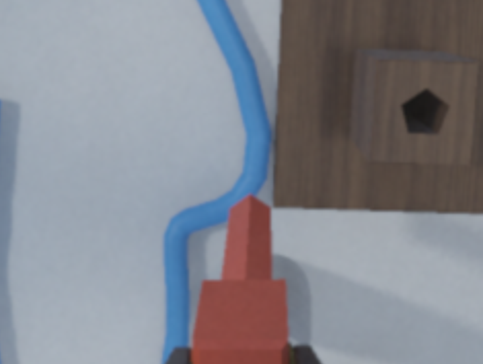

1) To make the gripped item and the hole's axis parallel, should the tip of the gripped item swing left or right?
Left
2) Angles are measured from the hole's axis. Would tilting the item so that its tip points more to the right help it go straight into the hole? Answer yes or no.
no
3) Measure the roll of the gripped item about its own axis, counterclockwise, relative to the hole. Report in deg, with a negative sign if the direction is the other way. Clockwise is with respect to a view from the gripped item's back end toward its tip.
3
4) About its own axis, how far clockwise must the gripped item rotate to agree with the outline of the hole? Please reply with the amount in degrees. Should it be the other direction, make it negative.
3
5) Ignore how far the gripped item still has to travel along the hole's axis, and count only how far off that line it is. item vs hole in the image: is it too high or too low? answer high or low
low
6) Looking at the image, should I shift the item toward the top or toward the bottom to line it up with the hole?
Shift it toward the top of the image.
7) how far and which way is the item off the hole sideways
35.1 mm left
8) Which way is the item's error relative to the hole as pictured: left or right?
Left
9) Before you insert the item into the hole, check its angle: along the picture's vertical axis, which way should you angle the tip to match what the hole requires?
Down
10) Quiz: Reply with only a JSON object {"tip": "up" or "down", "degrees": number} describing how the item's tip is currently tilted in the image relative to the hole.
{"tip": "up", "degrees": 4}
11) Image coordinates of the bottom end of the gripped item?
x=250, y=214
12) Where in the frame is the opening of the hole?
x=424, y=113
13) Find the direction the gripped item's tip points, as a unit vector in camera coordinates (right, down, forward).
[0.06, -0.28, 0.96]
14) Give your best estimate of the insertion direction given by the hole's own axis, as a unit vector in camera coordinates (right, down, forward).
[0.03, -0.21, 0.98]
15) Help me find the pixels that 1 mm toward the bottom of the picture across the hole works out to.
4.9
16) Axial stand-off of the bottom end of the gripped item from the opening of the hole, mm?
Unclear when looking along the axis: roughly 0 to 15 mm. A side view would settle it.
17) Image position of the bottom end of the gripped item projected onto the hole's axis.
x=425, y=113
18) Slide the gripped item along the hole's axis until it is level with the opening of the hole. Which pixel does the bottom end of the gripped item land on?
x=250, y=213
